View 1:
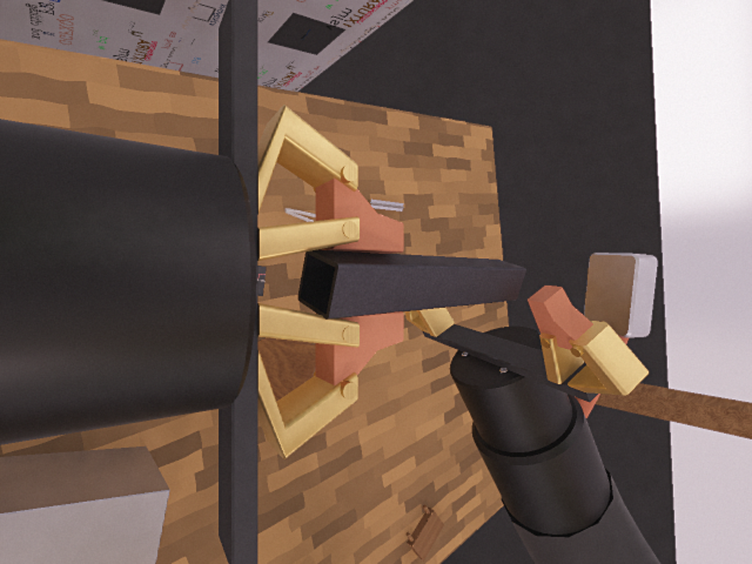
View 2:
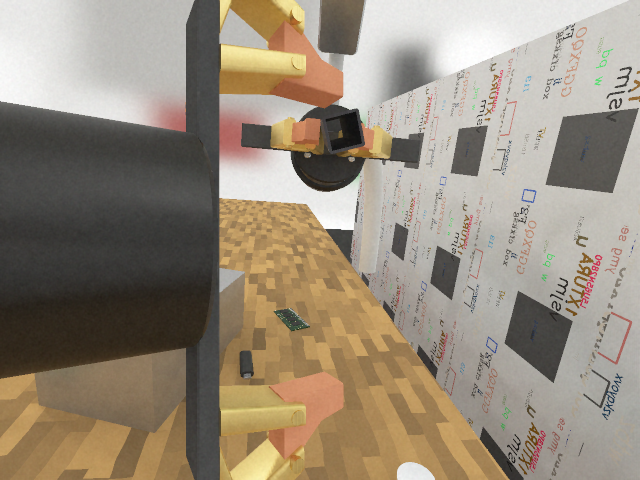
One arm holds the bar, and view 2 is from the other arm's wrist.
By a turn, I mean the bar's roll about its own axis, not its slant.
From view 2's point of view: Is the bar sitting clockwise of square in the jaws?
No
